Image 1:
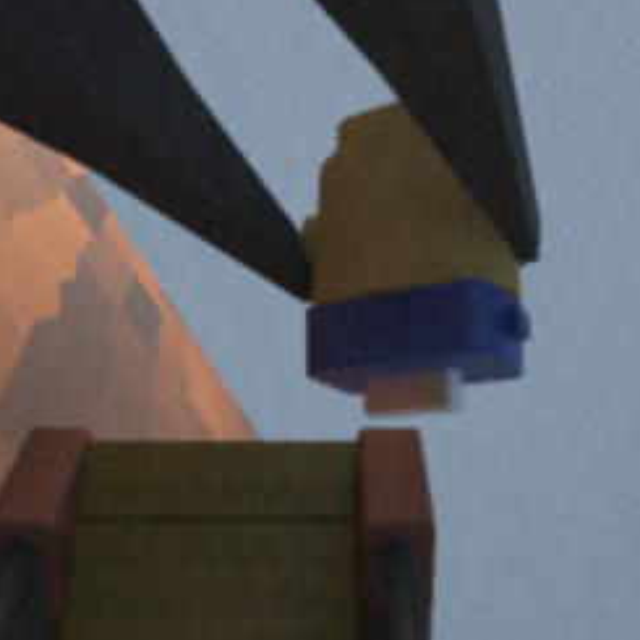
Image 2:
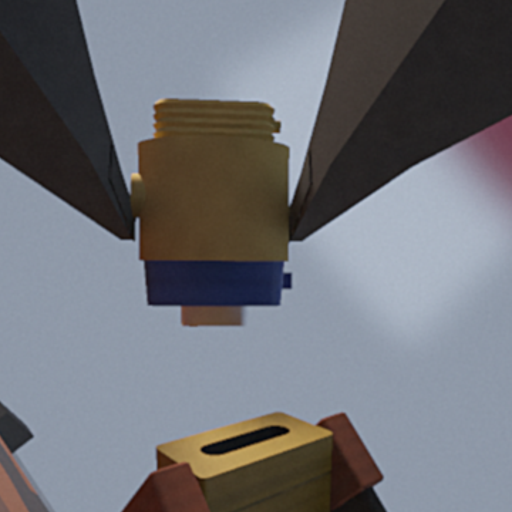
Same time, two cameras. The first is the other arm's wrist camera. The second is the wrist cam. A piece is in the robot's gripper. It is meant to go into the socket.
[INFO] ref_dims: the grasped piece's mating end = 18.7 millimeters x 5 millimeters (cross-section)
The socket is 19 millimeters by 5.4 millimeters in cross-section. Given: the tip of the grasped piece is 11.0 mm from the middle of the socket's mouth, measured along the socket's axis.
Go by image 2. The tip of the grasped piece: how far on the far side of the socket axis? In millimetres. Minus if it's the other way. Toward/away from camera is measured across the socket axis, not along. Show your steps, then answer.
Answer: Image 2: leading end at (214, 325), socket at (247, 439)
Image 1: leading end at (412, 412), socket at (228, 449)
Let g be the gap along the axis, d the offset away from image 2's camera, and s the offset to the right in image 2
s ≈ -7.1 mm
In image 2 it looks 30.6 mm out along the axis: 0.92 g + 0.38 d + 0.02 s = 30.6
In image 1 it looks 30.8 mm across the axis (right is positive): 0.67 d + 0.74 s = 30.8
Solving: g = 11.2 mm, d = 53.8 mm
Answer: 53.8
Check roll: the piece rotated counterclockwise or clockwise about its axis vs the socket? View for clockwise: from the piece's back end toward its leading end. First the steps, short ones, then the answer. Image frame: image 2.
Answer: Across its leading end, its midline runs from (182, 325) to (246, 325)
Matched to the socket, that would run from (187, 327) to (239, 323)
So it's rolled about 34° clockwise
Answer: clockwise
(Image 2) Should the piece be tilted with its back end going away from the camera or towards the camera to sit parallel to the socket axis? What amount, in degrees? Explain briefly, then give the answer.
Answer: Leading end at (214, 325)
50 mm back along its center line: (214, 141)
If it were straight, that would be at (213, 138)
The difference has a component of 2.4 px away from the camera
At about 0.68 px/mm, that's 2.4 / 0.68 = 3.5 mm
Its back end leans asin(3.5 / 50) = 4° that way, so its leading end points towards the camera
Answer: towards, 4°
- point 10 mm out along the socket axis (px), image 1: (232, 359)
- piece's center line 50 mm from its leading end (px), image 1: (410, 152)
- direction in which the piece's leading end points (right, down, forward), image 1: [-0.04, 0.86, -0.51]
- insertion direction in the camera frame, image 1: [0.00, 0.89, -0.46]
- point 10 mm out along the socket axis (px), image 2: (247, 385)
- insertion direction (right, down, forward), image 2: [-0.01, 0.99, 0.15]
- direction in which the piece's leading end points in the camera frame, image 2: [-0.01, 1.00, 0.08]
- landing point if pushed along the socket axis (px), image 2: (214, 364)
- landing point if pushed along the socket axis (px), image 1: (415, 483)
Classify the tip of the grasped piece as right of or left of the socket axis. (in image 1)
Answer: right
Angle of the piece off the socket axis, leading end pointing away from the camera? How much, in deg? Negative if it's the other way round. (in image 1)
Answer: -3
